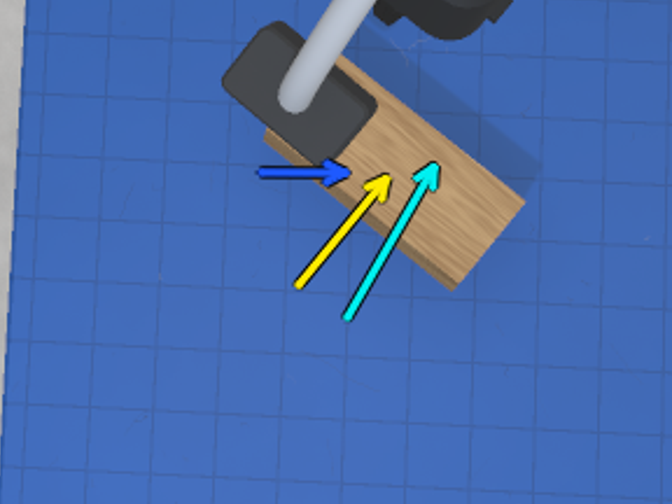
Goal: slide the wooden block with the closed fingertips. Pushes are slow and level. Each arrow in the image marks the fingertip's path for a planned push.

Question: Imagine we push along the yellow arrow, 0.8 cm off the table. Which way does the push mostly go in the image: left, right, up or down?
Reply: up

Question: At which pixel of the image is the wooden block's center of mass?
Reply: (392, 170)

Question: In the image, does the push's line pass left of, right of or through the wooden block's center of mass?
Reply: Through it

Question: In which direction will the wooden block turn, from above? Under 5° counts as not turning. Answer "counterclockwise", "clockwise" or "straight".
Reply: straight
